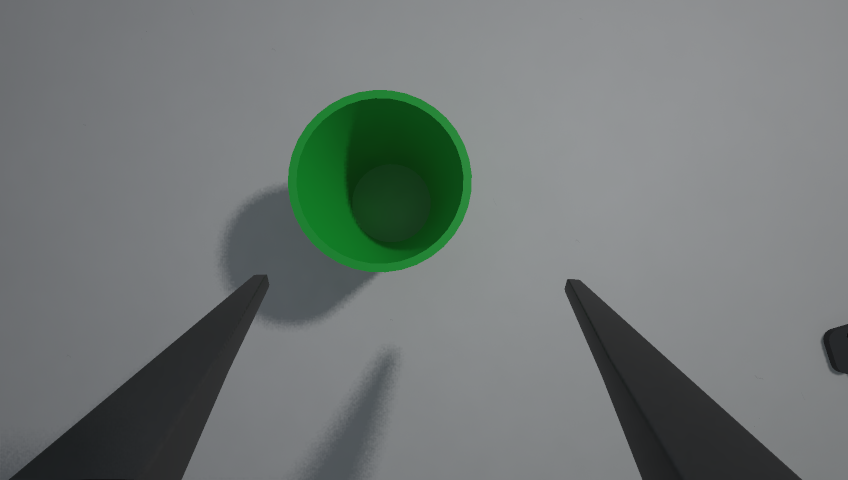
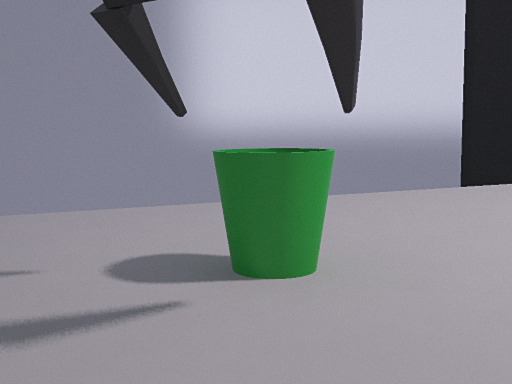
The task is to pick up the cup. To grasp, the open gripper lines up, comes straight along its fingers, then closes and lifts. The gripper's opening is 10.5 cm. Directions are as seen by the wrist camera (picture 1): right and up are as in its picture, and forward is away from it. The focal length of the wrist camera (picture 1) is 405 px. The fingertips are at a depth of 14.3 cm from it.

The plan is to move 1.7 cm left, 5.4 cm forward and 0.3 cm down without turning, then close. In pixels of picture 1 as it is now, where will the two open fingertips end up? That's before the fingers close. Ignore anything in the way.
(276, 275) and (492, 278)

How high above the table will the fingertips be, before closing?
4.2 cm

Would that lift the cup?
No.
